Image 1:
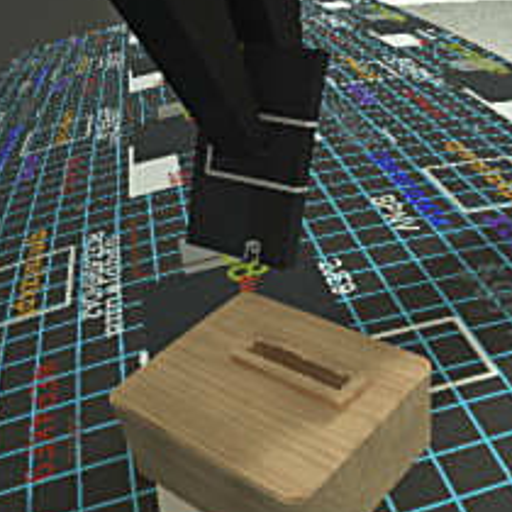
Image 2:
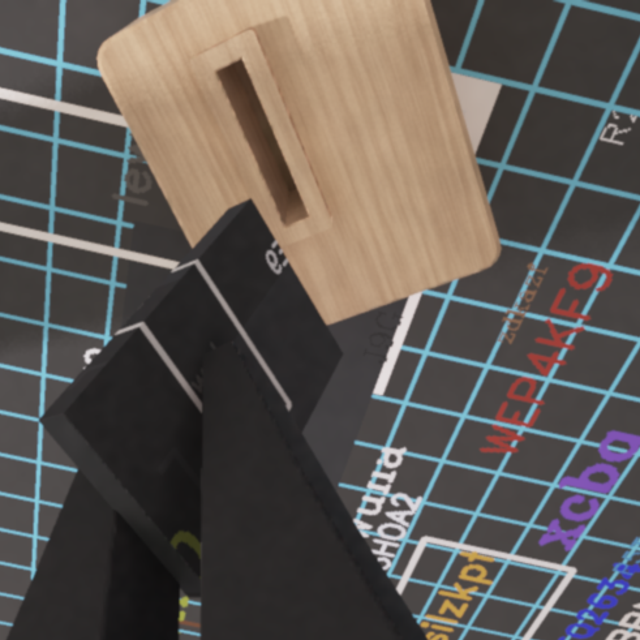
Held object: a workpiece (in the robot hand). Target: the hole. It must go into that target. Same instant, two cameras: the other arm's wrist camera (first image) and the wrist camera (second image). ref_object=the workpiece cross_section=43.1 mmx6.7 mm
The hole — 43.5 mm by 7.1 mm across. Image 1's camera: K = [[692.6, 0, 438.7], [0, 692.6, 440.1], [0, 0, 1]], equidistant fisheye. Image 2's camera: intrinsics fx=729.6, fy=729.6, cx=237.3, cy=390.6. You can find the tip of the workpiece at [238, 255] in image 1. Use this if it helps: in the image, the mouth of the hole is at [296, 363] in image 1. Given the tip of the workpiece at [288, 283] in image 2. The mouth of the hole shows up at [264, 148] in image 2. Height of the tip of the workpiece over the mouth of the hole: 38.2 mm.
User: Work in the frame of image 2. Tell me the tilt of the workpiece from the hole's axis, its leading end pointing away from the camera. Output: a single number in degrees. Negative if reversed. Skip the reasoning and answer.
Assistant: -11
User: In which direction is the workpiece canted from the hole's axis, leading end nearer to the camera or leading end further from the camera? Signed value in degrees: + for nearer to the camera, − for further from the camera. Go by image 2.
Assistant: 11
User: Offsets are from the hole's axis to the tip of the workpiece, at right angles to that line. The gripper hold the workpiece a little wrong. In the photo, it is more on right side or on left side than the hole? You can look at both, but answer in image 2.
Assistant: Right side
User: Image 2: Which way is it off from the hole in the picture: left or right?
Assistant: Right
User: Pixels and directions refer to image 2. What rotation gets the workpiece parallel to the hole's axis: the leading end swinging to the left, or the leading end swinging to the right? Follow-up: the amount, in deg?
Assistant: left, 18°
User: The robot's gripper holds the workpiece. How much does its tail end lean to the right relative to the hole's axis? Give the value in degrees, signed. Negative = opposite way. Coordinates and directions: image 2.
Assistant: -18
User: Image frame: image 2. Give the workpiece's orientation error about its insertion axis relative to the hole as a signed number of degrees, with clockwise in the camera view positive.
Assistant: -7°
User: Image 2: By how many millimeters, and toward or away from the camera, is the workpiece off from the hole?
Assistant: 18.7 mm away from the camera.
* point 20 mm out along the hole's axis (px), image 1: [289, 317]
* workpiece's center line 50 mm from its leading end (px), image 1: [257, 109]
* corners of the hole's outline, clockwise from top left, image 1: [246, 349], [258, 339], [351, 378], [338, 389]
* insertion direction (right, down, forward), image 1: [-0.01, 0.70, 0.72]
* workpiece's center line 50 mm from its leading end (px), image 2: [190, 427]
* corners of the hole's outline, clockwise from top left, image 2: [215, 71], [241, 58], [309, 217], [285, 227]
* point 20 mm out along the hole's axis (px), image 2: [259, 172]
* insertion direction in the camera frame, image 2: [0.09, -0.56, 0.82]
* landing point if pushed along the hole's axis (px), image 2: [293, 222]
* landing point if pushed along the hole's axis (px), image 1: [255, 343]
